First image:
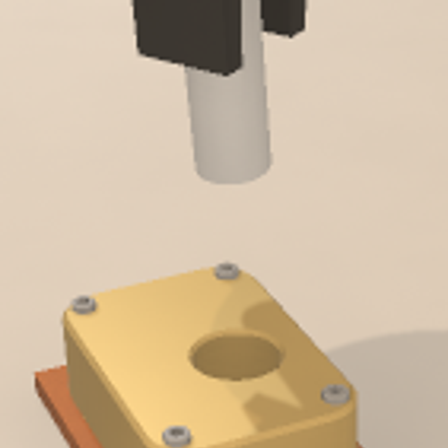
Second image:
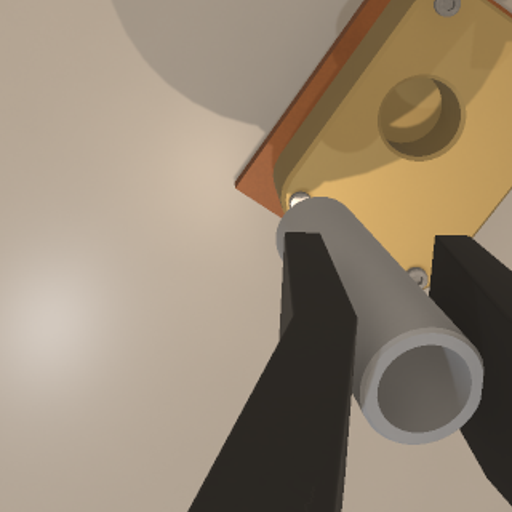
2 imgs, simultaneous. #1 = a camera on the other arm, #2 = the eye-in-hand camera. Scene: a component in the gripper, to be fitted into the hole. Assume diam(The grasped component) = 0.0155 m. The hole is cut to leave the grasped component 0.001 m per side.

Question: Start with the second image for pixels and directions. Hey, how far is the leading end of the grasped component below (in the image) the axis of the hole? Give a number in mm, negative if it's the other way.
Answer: 16.8
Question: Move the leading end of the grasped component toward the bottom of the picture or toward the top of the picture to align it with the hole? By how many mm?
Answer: Up, 16.8 mm
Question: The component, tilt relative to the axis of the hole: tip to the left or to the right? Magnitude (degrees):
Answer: Left, 6°
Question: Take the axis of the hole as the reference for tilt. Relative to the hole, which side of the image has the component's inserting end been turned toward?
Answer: Left
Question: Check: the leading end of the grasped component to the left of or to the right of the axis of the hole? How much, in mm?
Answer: Left, 26.1 mm
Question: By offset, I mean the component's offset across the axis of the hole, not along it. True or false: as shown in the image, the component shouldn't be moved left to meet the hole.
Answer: True
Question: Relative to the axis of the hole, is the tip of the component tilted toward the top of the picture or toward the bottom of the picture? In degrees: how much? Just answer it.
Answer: 0°
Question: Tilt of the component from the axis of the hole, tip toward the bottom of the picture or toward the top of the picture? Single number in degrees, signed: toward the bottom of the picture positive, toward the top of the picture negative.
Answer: 0
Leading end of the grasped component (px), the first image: (233, 164)
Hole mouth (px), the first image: (236, 354)
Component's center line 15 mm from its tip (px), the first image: (227, 98)
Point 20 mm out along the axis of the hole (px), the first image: (234, 264)
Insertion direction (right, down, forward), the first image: [0.03, 0.81, 0.58]
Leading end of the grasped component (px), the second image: (316, 236)
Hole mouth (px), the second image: (421, 118)
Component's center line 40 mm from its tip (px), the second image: (395, 347)
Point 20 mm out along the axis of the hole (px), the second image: (453, 140)
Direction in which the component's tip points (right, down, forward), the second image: [-0.11, -0.23, 0.97]
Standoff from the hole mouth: 25.8 mm
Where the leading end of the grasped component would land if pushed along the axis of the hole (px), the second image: (298, 193)
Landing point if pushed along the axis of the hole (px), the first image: (236, 275)
